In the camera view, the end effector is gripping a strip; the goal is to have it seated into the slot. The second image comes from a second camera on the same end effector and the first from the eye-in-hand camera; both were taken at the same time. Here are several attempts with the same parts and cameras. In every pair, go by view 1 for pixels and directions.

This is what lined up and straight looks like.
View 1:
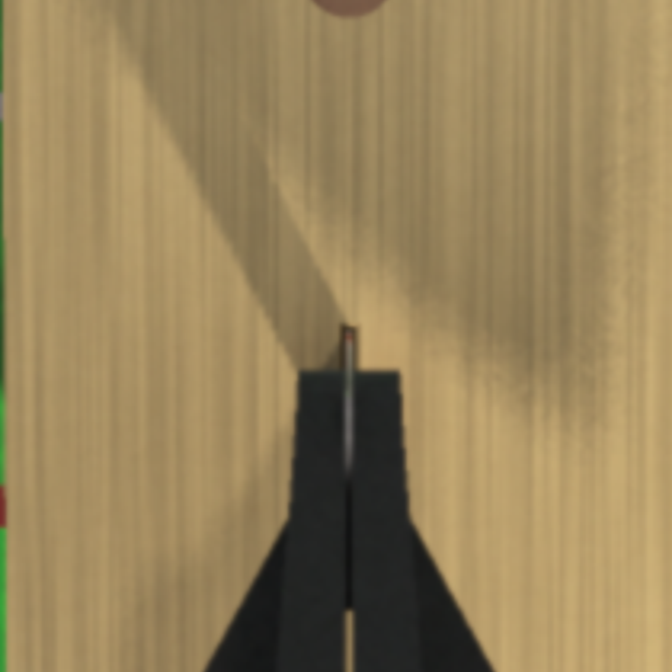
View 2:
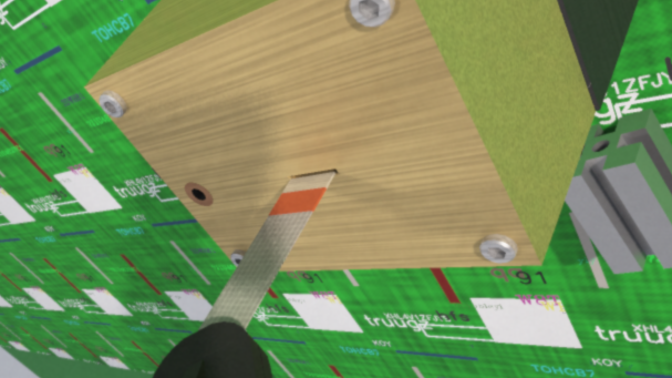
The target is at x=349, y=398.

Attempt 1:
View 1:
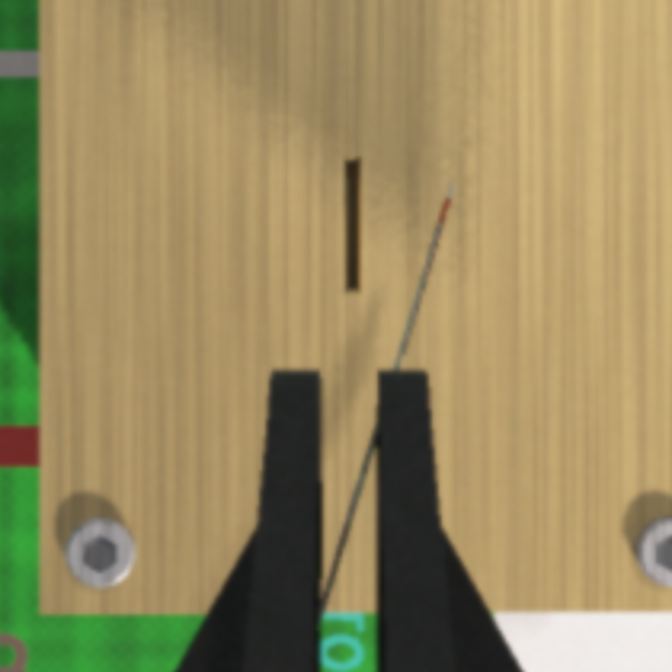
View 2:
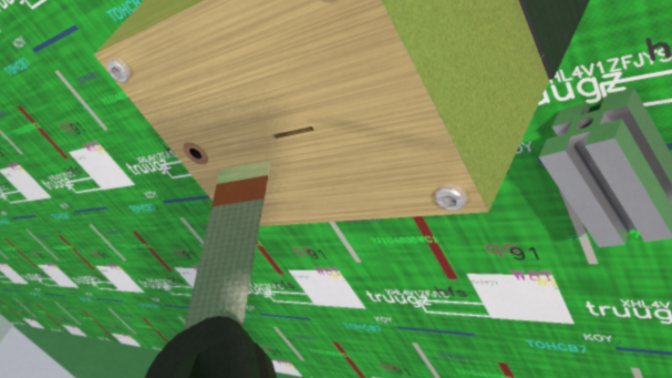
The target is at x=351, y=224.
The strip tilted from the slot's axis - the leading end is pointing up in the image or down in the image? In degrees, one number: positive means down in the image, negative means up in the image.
-20

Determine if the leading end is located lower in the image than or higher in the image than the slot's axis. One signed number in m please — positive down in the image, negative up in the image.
+0.0022

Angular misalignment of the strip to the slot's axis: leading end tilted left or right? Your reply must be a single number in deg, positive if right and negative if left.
+8
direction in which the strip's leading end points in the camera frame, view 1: [0.13, -0.34, 0.93]

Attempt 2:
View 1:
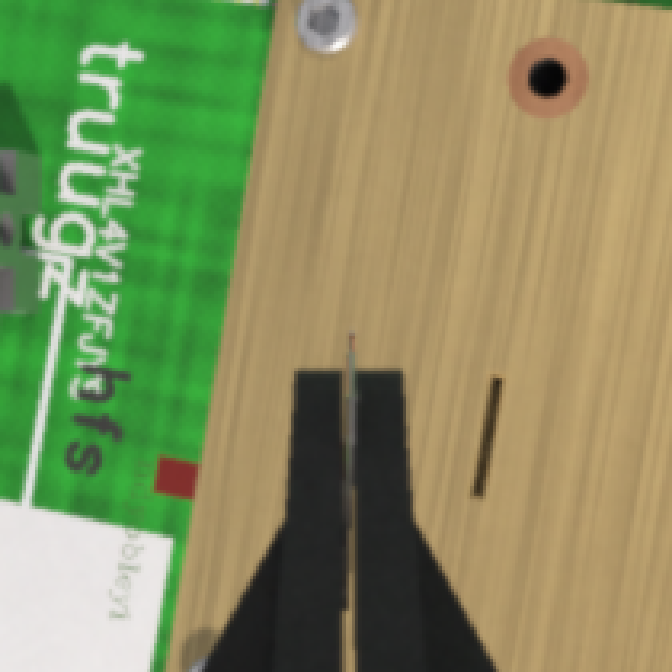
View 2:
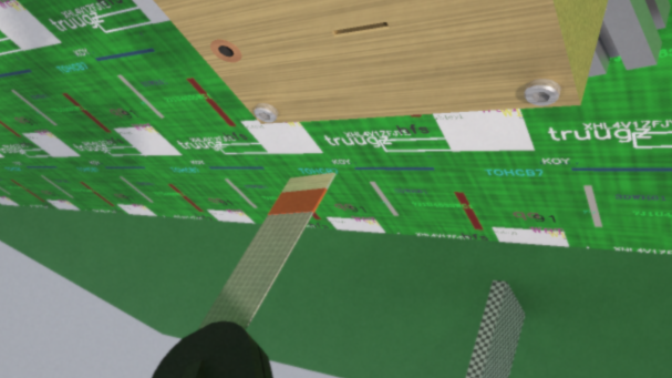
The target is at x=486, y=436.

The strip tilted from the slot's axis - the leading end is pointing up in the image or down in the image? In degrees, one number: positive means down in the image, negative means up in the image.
-3

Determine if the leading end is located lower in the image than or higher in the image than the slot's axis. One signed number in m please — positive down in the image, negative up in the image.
-0.0045

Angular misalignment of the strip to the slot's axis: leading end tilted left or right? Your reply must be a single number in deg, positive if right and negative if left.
-15
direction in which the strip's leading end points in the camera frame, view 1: [-0.01, -0.03, 1.00]

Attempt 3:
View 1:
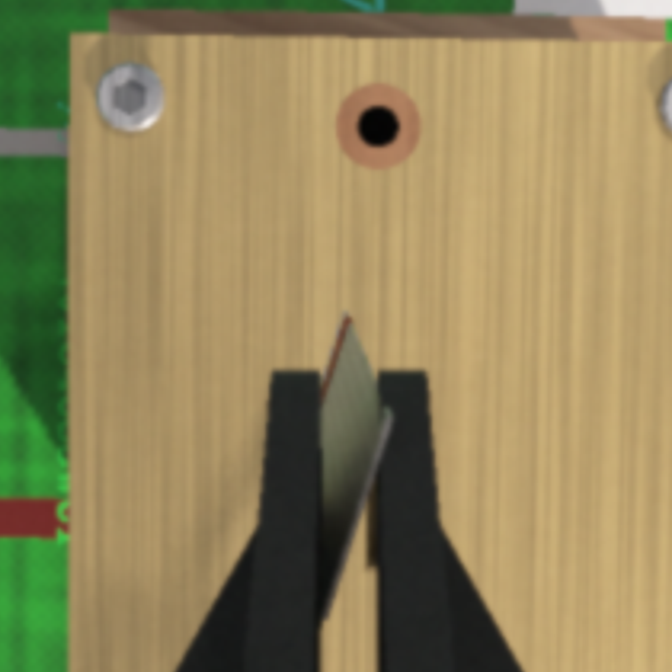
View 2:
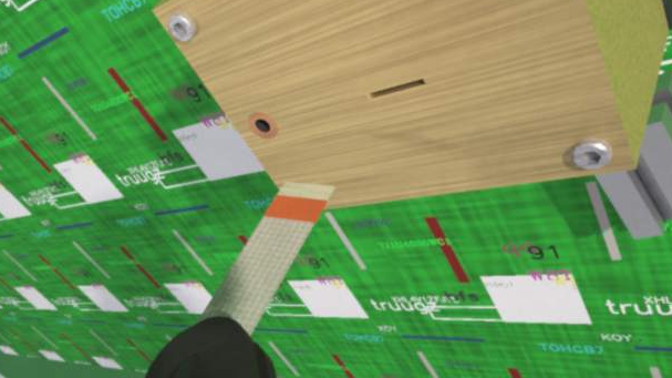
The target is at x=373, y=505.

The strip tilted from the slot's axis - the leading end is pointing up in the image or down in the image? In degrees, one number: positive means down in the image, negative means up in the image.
-1

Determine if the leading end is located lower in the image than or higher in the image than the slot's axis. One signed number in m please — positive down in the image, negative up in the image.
-0.0140

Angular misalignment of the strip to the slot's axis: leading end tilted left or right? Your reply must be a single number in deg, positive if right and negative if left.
-2
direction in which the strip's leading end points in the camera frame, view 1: [-0.05, -0.08, 1.00]

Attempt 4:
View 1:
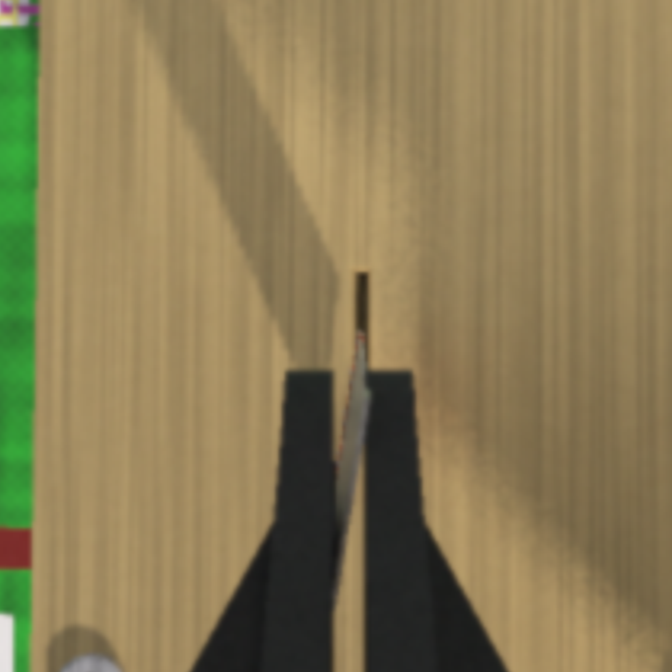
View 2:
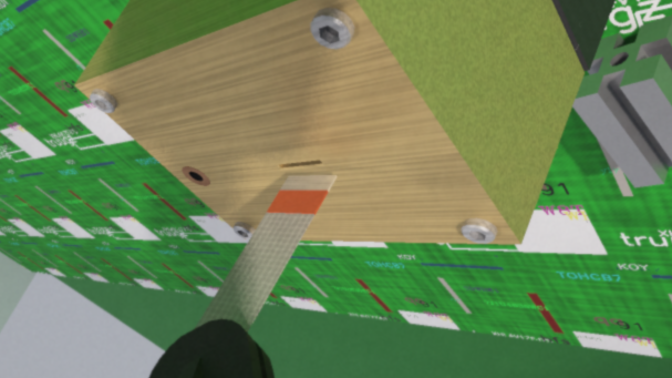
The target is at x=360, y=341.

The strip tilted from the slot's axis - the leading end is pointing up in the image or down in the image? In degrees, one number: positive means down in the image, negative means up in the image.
-5

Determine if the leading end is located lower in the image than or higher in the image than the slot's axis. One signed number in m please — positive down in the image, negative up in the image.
+0.0046

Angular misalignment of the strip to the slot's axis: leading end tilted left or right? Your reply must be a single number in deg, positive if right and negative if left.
-9
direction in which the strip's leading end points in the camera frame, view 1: [-0.01, -0.03, 1.00]

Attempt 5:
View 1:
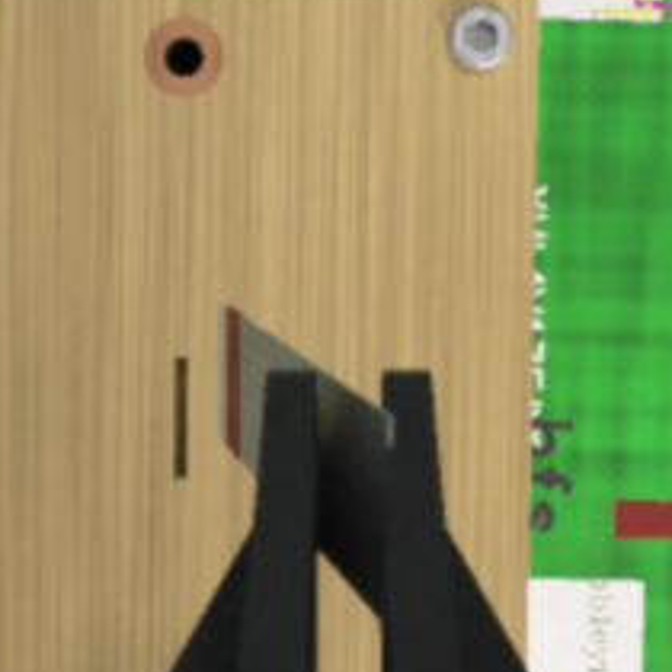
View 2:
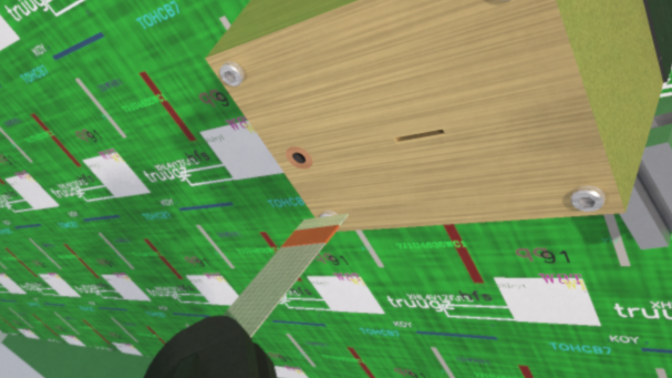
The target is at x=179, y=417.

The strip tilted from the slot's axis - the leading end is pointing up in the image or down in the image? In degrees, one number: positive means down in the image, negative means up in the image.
-4

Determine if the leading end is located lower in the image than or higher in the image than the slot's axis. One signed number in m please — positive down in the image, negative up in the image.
-0.0069

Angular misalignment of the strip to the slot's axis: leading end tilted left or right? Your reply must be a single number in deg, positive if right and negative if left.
-13
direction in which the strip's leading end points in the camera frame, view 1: [-0.23, -0.10, 0.97]
